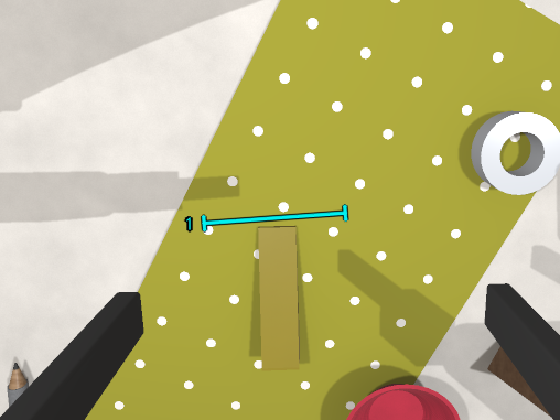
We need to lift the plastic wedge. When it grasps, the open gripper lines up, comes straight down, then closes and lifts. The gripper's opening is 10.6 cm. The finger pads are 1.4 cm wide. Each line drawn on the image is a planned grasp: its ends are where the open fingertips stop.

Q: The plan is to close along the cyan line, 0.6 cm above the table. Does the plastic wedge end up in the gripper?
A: No.
